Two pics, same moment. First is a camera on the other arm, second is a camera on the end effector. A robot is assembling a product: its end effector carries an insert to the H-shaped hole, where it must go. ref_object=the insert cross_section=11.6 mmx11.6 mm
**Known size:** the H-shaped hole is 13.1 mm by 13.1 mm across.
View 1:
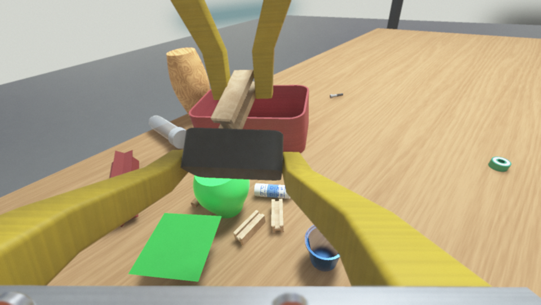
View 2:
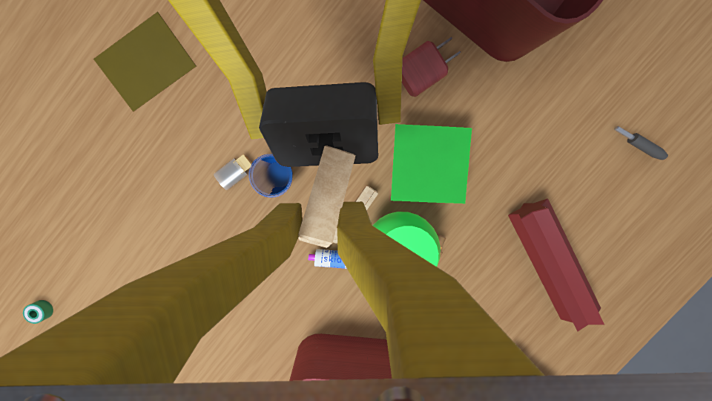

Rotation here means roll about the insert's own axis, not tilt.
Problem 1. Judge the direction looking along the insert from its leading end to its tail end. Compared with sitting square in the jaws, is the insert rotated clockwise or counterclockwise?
counterclockwise
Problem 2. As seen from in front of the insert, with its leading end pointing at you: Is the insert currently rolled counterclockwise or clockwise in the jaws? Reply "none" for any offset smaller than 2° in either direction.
counterclockwise
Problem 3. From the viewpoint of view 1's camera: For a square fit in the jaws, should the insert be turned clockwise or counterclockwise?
clockwise
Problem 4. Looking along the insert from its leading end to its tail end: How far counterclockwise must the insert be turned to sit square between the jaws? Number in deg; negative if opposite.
-12
